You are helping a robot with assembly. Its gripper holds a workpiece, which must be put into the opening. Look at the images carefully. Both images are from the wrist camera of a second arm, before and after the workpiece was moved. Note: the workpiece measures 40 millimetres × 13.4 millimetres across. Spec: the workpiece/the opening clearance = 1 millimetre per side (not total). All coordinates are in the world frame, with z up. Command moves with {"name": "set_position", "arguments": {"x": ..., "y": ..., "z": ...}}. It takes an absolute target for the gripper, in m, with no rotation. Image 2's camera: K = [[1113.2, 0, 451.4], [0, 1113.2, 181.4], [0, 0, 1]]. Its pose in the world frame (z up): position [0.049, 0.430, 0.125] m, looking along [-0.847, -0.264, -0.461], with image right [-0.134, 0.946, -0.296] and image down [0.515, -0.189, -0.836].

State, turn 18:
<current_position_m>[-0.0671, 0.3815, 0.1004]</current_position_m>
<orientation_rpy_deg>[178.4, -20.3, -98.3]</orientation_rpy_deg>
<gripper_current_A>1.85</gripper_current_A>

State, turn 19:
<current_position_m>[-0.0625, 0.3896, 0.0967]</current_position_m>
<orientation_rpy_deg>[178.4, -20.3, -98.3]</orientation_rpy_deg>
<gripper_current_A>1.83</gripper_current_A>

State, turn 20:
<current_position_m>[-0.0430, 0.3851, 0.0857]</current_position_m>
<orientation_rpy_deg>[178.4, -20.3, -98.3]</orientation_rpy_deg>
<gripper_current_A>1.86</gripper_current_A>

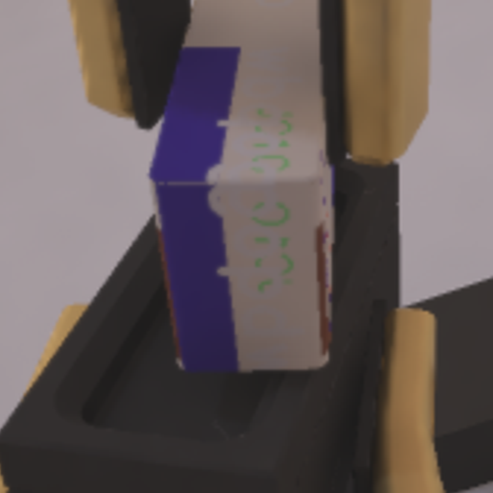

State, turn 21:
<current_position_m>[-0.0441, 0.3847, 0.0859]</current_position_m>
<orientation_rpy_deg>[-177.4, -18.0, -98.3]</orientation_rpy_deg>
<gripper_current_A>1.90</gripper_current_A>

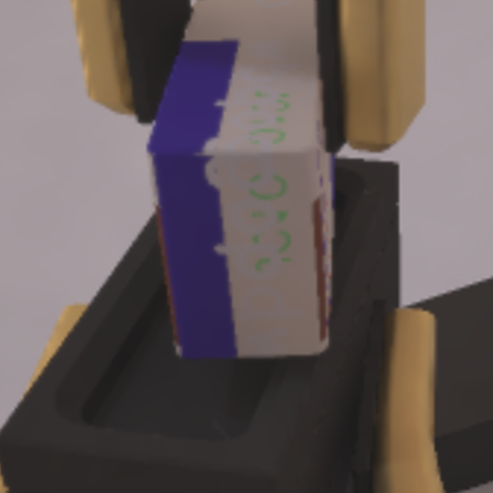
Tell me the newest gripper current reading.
1.90 A
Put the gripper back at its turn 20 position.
{"name": "set_position", "arguments": {"x": -0.0430, "y": 0.3851, "z": 0.0857}}
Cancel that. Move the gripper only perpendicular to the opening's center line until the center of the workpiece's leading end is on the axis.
{"name": "set_position", "arguments": {"x": -0.0399, "y": 0.3820, "z": 0.0868}}
